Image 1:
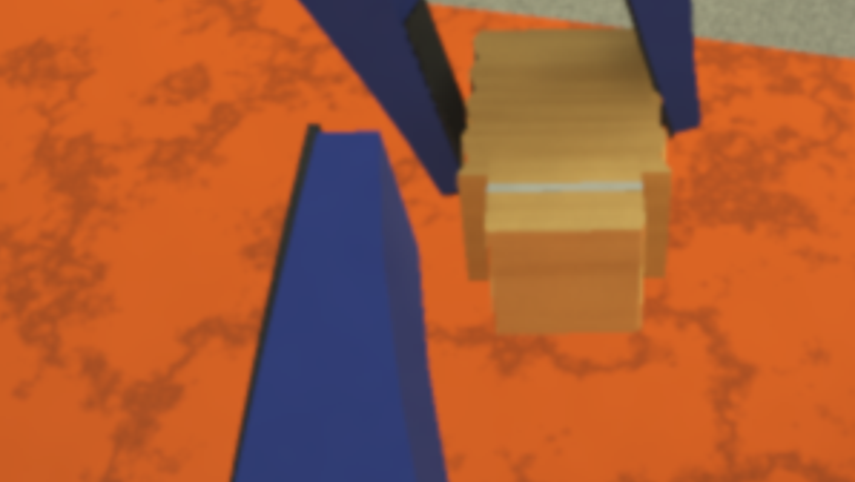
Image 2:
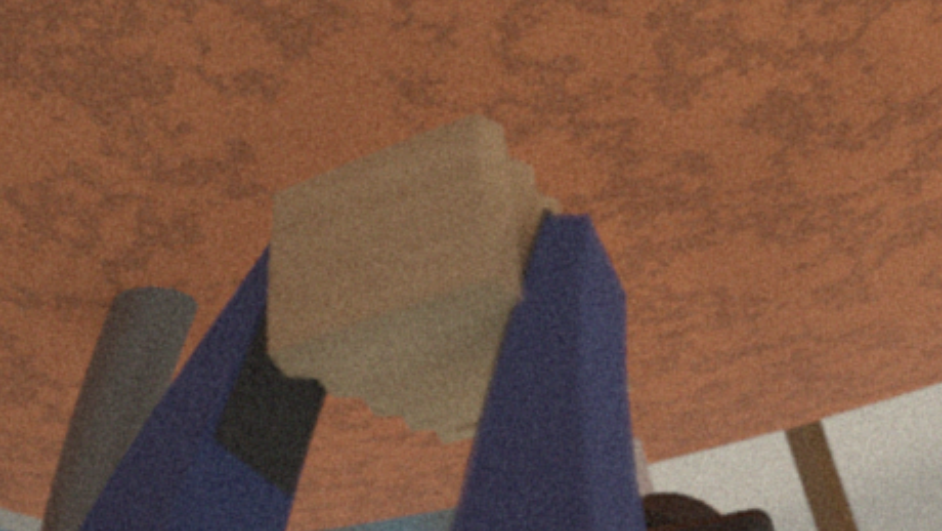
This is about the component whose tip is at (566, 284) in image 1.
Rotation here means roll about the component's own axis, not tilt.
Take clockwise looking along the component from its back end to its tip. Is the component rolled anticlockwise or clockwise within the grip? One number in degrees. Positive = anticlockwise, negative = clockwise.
18
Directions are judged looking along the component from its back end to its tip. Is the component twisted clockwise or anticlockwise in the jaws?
Anticlockwise
